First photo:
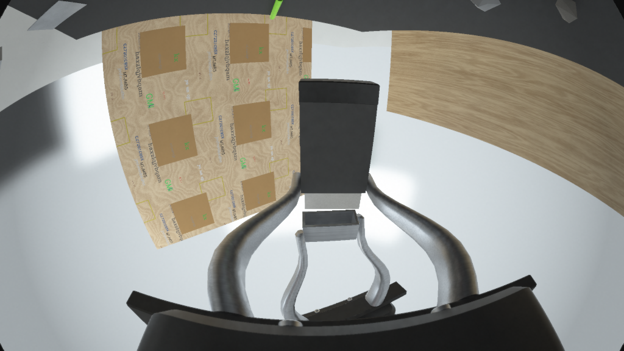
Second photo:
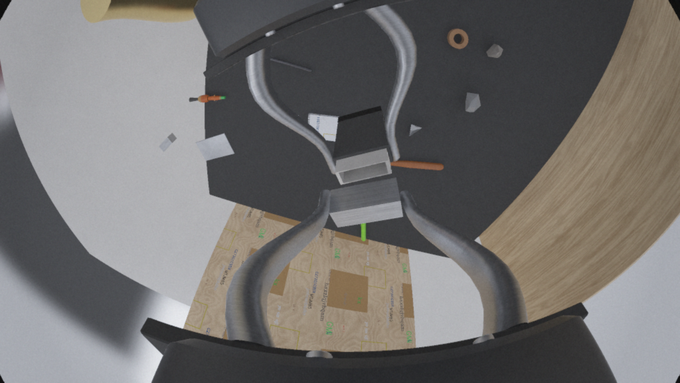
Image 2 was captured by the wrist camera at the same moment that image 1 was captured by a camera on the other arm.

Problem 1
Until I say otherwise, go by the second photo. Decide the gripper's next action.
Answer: Tilt the grasped part's tail end 6° to the near side, pivoting on its leading end. Turn it 3° counterclockwise, as seen from its tail end. Move the grasped part 0.8 mm left and 2.6 mm to the near side. Then guide it straight on.

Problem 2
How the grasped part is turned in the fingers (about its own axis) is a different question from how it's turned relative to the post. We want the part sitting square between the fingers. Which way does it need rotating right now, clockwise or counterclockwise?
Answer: It needs rotating clockwise, by 17°.

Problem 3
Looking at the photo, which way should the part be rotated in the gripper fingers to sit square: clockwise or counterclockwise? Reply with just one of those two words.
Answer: clockwise
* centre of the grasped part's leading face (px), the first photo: (330, 217)
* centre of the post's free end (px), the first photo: (331, 204)
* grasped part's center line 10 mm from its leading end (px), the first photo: (329, 227)
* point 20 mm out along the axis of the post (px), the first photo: (329, 227)
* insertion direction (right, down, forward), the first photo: [0.01, -0.85, -0.52]
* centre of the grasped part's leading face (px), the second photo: (365, 191)
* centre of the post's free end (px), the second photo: (363, 172)
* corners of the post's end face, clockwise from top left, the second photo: (335, 172), (388, 160), (391, 173), (340, 184)
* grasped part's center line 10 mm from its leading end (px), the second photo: (366, 205)
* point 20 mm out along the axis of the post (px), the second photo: (364, 196)
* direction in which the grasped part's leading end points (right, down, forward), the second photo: [0.01, -0.78, 0.63]
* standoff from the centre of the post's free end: 13.7 mm
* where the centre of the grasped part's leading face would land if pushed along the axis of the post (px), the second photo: (364, 176)
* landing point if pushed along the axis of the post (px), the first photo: (331, 201)

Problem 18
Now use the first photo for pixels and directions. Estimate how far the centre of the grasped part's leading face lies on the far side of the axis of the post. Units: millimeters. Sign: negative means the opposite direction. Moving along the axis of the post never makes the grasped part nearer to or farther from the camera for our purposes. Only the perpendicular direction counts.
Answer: 2.7

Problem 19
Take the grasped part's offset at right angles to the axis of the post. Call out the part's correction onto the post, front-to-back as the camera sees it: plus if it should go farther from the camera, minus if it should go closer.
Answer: -2.7 mm
